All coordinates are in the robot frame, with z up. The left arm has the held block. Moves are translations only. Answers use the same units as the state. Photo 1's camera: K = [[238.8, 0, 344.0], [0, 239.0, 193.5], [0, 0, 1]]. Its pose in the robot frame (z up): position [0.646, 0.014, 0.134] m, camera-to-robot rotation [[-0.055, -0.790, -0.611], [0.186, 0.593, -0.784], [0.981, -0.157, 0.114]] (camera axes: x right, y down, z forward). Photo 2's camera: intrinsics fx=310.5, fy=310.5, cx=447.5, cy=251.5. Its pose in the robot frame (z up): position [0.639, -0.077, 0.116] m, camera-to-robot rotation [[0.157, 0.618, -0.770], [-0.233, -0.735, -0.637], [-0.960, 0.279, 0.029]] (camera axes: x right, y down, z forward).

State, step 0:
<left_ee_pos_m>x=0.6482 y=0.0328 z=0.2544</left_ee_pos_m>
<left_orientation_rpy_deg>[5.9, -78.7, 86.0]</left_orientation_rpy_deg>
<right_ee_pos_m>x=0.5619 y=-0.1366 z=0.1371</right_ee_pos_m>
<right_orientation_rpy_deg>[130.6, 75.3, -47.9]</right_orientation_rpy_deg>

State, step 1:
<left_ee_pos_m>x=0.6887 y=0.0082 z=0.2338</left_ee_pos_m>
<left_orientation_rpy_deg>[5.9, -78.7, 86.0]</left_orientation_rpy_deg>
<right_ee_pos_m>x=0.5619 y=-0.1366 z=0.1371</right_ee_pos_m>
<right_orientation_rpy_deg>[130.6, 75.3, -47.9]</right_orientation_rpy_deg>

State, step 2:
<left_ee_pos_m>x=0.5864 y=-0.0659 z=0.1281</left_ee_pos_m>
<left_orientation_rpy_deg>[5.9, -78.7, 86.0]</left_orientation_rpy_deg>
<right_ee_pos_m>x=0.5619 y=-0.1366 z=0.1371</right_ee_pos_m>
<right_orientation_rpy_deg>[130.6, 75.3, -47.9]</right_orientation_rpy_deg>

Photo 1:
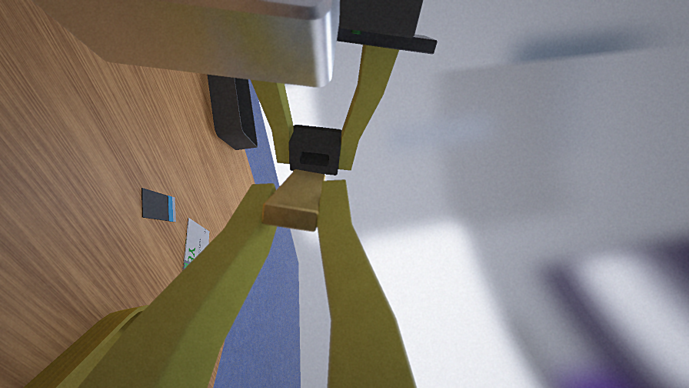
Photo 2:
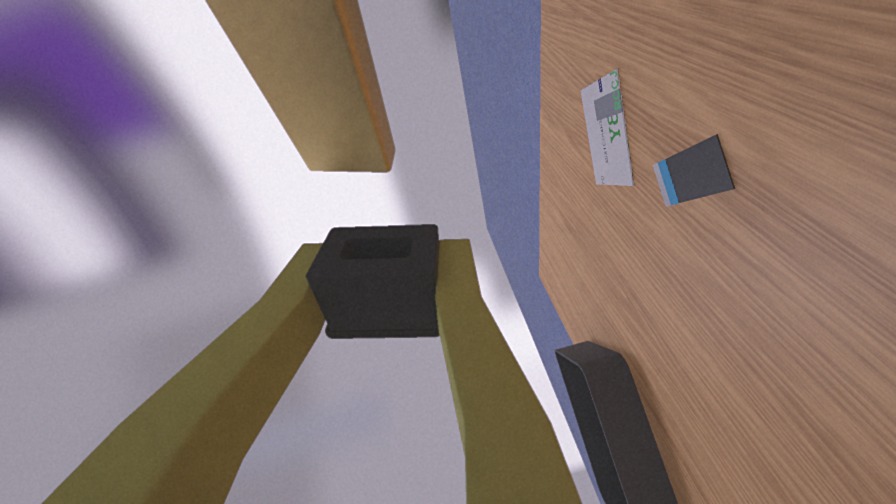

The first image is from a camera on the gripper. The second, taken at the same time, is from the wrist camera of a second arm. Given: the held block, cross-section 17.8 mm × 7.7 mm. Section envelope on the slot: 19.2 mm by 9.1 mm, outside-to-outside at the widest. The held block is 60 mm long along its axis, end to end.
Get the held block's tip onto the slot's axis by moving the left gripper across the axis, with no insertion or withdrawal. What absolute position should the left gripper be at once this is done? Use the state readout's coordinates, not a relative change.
x=0.5841 y=-0.0659 z=0.1280
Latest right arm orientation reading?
[130.6, 75.3, -47.9]
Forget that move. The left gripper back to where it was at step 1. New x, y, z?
x=0.6887 y=0.0082 z=0.2338
